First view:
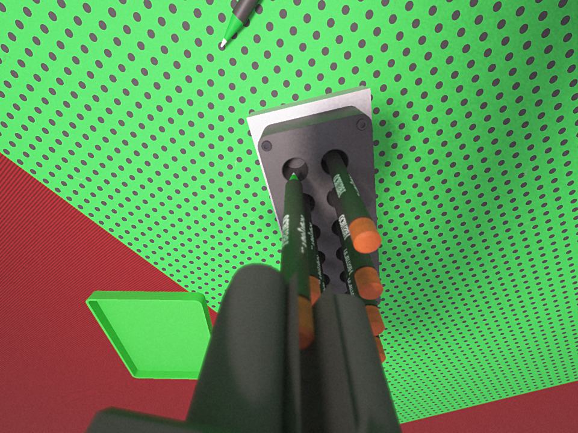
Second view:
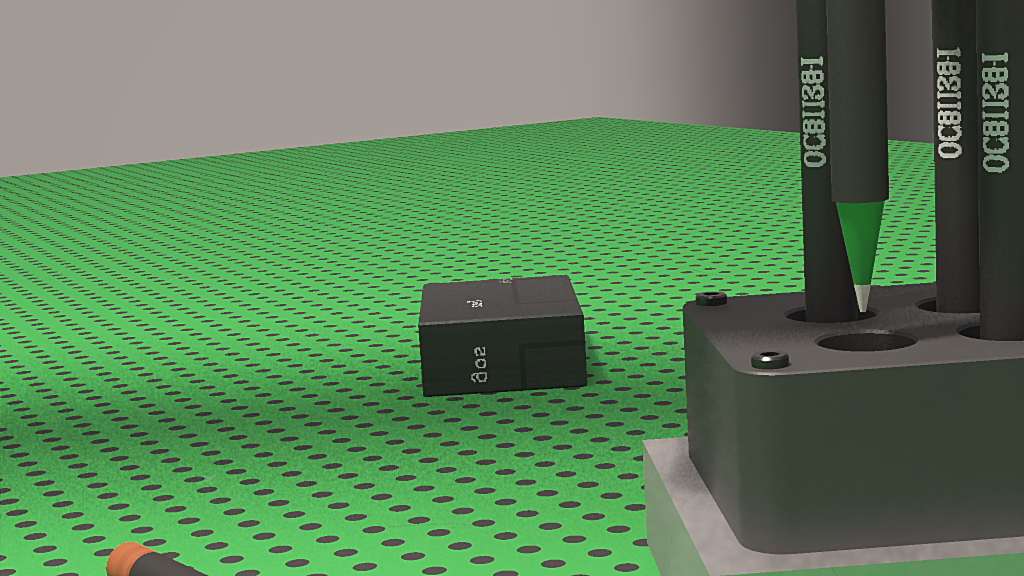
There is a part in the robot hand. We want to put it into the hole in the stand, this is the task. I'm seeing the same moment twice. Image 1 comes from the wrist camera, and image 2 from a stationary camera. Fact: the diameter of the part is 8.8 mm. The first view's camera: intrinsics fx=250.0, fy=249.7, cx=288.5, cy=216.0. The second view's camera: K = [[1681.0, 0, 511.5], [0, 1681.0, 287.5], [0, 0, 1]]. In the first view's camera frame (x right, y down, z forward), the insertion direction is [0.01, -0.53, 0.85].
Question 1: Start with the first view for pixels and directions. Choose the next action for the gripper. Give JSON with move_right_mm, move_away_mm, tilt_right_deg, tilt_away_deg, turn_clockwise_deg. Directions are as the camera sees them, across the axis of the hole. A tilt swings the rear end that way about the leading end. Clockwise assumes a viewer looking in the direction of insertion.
{"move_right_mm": 0.9, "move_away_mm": 0.4, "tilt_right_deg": 0, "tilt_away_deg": 0, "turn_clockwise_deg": 0}
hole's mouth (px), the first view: [295, 171]
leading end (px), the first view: [293, 173]
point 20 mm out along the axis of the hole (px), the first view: [295, 185]
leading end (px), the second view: [863, 311]
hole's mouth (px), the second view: [866, 340]
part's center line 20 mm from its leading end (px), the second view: [860, 185]
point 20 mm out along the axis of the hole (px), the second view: [863, 215]
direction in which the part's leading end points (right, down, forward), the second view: [0.06, 0.98, 0.18]
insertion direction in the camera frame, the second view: [0.06, 0.98, 0.17]
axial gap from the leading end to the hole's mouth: 0.0048 m
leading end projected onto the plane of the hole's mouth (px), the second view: [863, 341]
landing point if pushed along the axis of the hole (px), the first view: [293, 170]
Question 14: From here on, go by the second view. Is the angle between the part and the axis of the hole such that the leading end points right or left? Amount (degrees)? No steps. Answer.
0°
